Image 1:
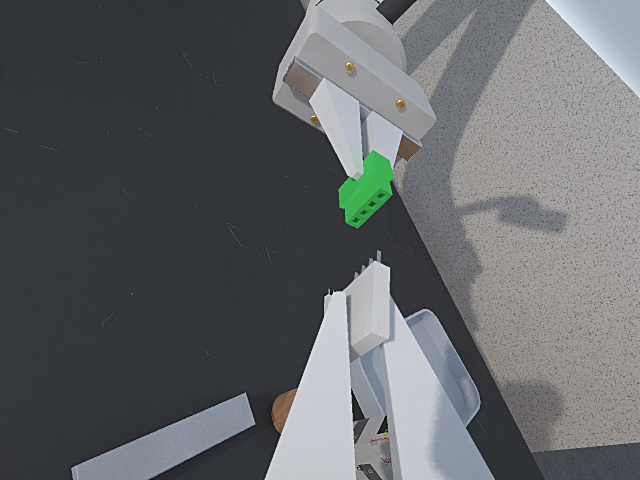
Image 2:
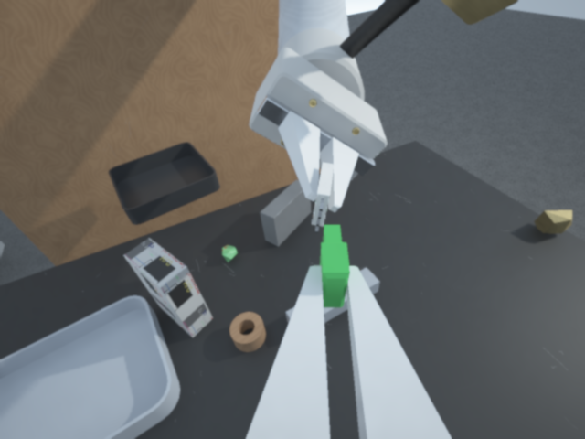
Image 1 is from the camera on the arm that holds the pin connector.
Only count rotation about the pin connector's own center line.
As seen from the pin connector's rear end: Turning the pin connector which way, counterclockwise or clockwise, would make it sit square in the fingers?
Counterclockwise
